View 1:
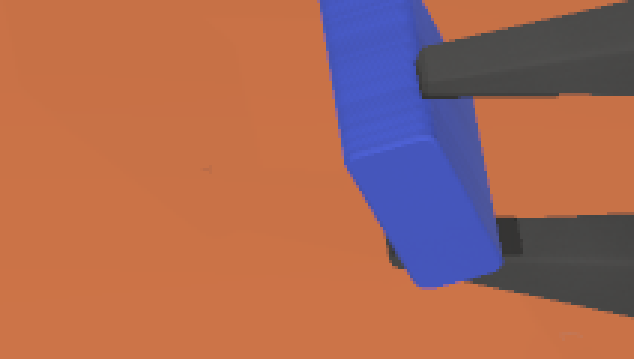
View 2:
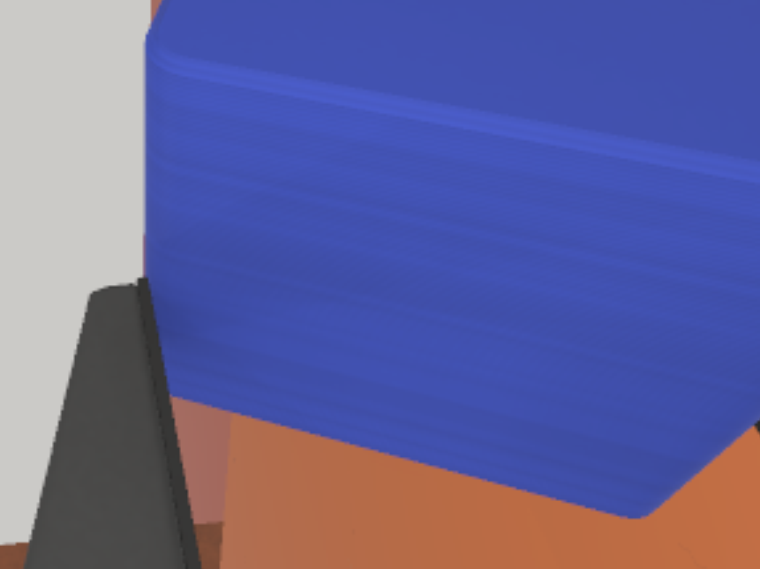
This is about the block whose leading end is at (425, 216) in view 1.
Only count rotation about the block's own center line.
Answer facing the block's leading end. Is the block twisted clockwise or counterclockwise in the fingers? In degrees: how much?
25° counterclockwise
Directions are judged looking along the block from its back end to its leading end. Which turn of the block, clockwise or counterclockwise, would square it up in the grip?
counterclockwise
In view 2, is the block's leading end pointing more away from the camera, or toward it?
away
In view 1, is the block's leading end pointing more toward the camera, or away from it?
toward
